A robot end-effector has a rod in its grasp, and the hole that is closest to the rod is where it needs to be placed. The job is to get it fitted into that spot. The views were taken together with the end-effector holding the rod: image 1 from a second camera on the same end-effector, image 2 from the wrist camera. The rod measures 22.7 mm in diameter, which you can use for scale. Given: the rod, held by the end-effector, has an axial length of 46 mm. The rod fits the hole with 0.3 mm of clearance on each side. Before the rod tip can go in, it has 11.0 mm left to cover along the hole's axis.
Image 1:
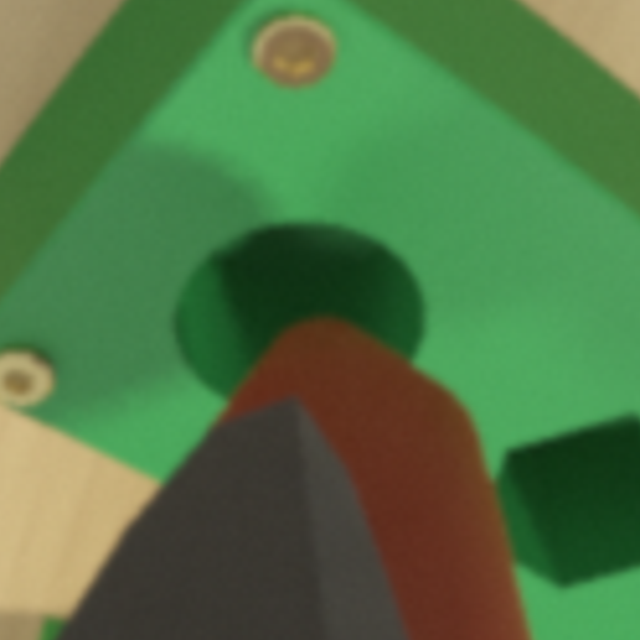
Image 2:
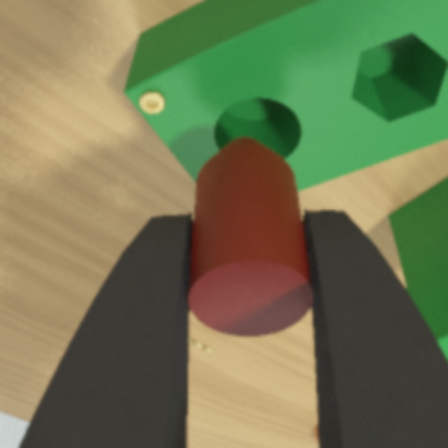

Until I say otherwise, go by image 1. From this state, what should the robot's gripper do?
Tilt the rod's rear end 3 degrees left, pivoting on its tip. Shift the rod 1.5 mm left and 4.8 mm to the far side. Then guide it straight in.
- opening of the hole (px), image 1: x=300, y=324
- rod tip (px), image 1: x=320, y=361
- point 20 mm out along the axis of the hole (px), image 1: x=309, y=477
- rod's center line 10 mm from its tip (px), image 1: x=333, y=440
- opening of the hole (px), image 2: x=257, y=134
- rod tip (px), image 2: x=244, y=151
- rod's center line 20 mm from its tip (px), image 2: x=247, y=206
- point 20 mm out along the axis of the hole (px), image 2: x=261, y=186
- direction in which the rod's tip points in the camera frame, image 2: [0.03, -0.73, 0.68]
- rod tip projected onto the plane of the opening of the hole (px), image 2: x=243, y=124
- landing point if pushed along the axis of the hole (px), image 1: x=314, y=282
